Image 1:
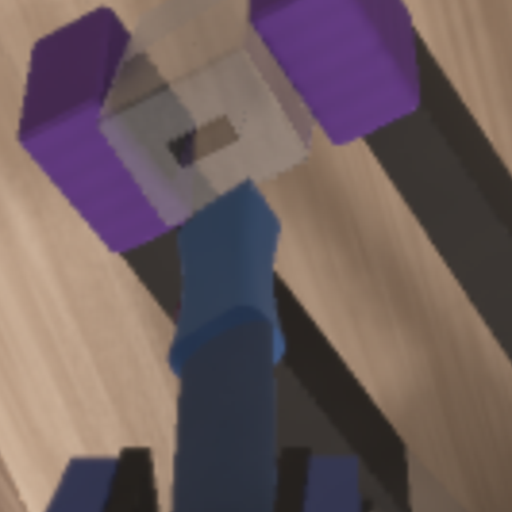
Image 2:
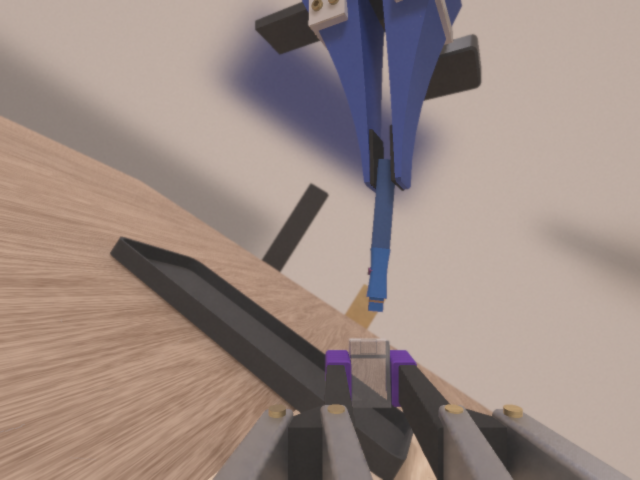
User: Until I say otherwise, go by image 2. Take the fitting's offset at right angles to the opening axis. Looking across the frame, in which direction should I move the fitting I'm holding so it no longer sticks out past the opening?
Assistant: To the left.
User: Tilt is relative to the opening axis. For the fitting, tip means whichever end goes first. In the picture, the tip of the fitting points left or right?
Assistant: left
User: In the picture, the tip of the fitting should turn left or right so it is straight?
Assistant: right
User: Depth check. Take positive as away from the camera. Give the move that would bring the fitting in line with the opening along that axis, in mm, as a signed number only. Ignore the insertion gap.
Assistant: +1.7
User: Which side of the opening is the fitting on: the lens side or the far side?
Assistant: the lens side
